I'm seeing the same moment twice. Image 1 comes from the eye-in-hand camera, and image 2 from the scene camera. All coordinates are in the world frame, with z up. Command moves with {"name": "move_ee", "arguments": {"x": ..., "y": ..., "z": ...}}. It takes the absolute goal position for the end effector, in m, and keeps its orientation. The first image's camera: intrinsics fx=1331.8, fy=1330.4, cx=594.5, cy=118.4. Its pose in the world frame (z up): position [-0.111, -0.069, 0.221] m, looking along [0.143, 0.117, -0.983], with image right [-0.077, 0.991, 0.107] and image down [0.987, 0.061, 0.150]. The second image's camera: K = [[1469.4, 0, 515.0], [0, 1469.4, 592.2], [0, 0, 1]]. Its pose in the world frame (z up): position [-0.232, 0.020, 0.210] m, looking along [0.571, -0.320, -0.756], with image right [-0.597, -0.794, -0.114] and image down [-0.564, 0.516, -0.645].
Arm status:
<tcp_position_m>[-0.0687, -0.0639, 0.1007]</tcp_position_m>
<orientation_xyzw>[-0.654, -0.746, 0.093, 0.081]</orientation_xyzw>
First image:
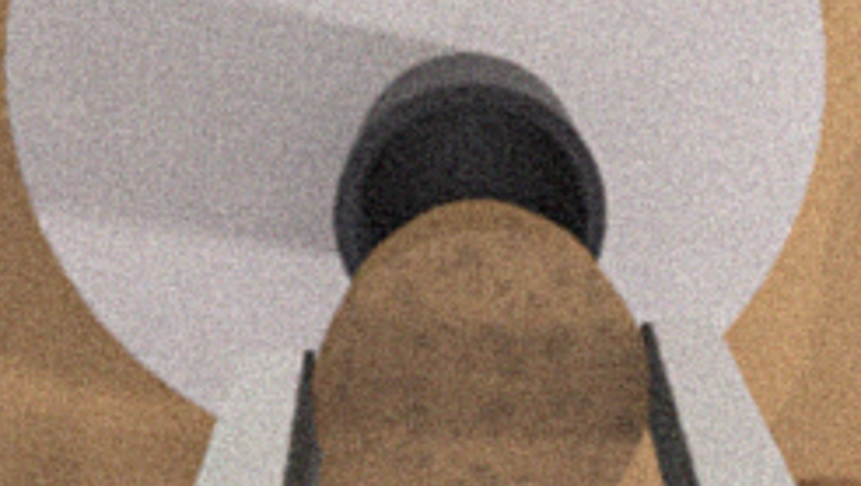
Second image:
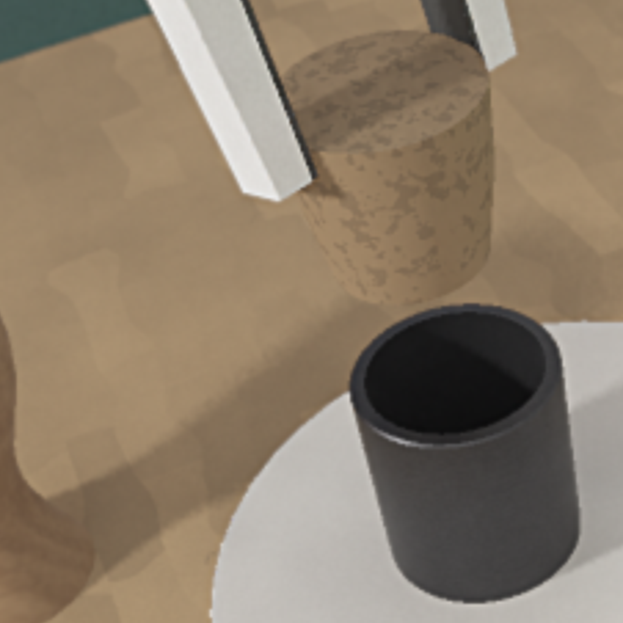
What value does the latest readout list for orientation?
[-0.654, -0.746, 0.093, 0.081]
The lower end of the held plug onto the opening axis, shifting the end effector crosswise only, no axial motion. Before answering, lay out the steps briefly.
Now at [-0.0687, -0.0639, 0.1007]
Move by [-0.0053, -0.0006, 0.0000]
x: -0.0687 - 0.0053 = -0.0740
y: -0.0639 - 0.0006 = -0.0645
z: 0.1007 + 0.0000 = 0.1007
Answer: {"name": "move_ee", "arguments": {"x": -0.0740, "y": -0.0645, "z": 0.1007}}
